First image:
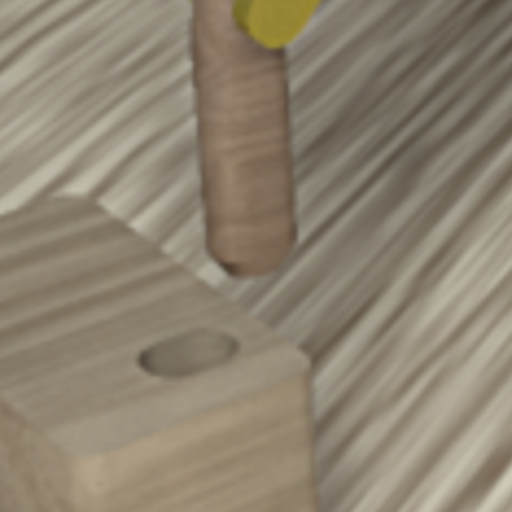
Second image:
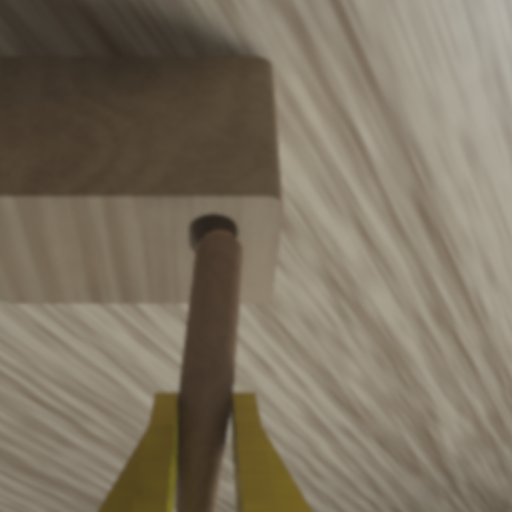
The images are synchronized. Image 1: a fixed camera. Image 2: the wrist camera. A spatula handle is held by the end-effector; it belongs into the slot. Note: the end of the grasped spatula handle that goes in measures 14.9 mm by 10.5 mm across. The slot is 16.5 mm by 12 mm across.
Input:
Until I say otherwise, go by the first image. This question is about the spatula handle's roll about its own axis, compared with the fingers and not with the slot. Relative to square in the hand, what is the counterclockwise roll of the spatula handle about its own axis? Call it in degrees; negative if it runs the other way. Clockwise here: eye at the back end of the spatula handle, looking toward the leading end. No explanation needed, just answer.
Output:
0
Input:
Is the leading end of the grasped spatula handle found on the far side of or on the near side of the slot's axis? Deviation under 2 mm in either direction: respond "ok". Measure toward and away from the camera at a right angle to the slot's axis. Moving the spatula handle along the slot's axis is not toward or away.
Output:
Far side
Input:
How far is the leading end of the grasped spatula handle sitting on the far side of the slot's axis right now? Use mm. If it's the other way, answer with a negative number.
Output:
4.7
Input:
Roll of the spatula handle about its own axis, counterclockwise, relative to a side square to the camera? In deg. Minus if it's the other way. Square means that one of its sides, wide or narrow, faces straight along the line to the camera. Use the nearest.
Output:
31
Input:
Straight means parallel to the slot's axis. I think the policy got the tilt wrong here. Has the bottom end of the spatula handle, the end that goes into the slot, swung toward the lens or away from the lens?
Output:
toward
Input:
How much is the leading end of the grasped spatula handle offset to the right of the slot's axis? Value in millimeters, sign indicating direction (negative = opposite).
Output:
11.2
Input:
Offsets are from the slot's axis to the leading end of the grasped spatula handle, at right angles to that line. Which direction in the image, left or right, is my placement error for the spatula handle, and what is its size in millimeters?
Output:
Right, 11.2 mm
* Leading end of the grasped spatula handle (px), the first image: (253, 268)
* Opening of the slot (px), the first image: (189, 353)
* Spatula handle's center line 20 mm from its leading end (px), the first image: (245, 152)
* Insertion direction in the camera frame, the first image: [-0.04, 0.86, 0.51]
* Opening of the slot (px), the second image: (212, 236)
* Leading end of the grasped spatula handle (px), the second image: (220, 243)
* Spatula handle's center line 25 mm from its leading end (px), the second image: (211, 335)
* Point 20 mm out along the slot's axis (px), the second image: (213, 303)
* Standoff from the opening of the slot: 12.1 mm
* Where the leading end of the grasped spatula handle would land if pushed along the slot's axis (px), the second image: (220, 202)
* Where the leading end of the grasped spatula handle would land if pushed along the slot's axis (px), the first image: (258, 332)
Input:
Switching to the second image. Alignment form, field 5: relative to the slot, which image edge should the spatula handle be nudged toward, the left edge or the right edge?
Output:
Left edge
